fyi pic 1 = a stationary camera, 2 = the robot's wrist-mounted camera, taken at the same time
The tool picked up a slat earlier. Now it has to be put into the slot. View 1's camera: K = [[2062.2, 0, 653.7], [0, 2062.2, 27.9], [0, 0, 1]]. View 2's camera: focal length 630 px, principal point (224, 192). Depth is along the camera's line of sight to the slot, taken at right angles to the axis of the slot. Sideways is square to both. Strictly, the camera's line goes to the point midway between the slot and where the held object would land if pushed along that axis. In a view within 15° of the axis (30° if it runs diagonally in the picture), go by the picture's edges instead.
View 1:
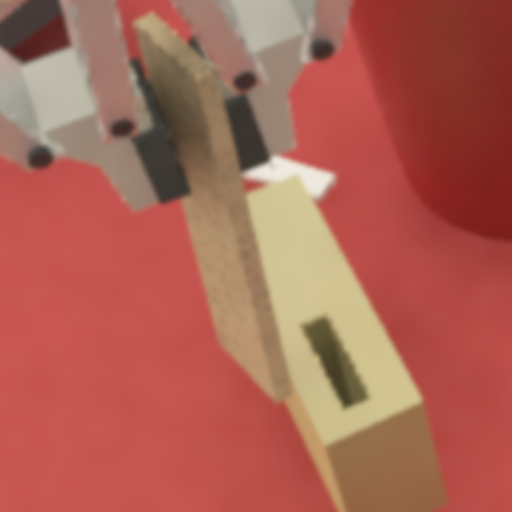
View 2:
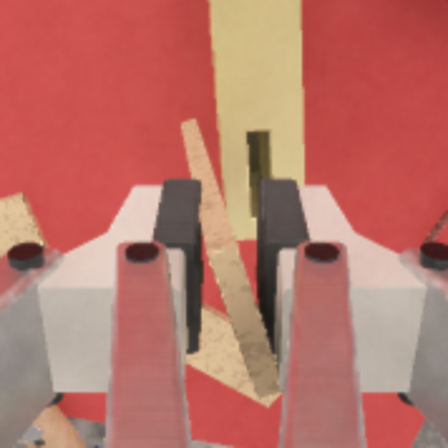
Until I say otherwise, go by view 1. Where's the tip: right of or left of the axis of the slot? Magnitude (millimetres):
left, 15.9 mm
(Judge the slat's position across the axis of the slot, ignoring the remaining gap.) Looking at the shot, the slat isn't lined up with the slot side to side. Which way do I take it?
Right
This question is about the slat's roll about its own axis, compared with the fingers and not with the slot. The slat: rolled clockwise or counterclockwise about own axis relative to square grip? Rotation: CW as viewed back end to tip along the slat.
counterclockwise
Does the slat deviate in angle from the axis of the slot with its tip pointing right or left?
left
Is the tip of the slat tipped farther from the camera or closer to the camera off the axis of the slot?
closer
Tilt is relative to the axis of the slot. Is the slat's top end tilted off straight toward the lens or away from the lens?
Away from the lens, 6 degrees.
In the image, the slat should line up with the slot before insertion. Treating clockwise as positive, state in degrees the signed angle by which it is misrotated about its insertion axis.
-13°
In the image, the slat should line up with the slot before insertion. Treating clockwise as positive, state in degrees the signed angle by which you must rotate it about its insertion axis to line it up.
+13°
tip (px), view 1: (256, 368)
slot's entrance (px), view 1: (334, 360)
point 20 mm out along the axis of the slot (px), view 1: (317, 301)
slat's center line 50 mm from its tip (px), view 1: (211, 192)
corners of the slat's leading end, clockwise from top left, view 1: (219, 344), (236, 334), (294, 394), (277, 404)
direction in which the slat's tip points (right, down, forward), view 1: [0.06, 0.79, 0.61]
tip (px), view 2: (201, 161)
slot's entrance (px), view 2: (260, 175)
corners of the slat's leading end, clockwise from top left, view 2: (180, 123), (195, 118), (222, 199), (207, 203)
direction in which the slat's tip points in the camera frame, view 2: [-0.10, -0.30, 0.95]
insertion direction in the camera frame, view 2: [-0.05, -0.39, 0.92]
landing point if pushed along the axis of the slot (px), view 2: (201, 160)
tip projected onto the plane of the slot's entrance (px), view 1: (257, 371)
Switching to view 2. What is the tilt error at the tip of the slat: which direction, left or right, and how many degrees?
Left, 4°
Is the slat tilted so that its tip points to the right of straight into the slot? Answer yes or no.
no
